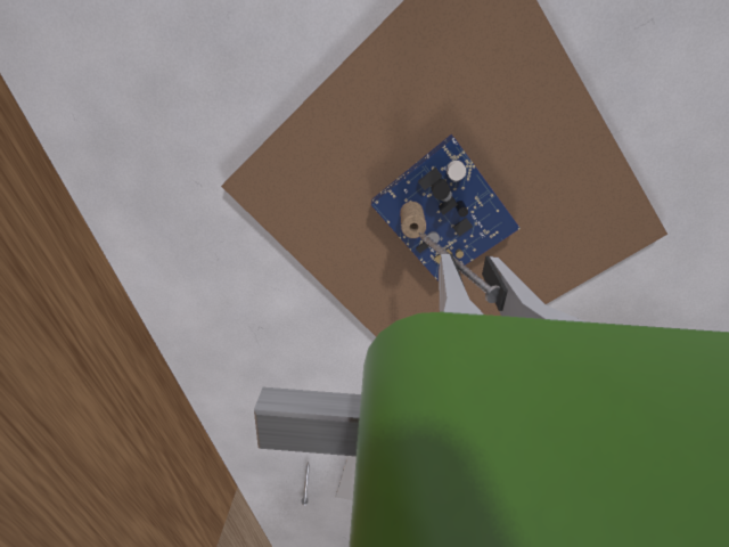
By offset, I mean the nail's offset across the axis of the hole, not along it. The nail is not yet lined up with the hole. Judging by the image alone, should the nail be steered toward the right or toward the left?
Toward the left
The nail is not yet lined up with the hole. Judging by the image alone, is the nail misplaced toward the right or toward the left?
Toward the right
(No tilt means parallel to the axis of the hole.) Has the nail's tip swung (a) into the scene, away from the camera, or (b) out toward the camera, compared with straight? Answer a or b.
b
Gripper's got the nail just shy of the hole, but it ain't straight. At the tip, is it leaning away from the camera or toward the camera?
Toward
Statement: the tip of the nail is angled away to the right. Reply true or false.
false
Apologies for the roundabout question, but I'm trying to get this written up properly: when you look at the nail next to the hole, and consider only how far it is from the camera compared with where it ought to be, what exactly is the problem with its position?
It's too far from the camera
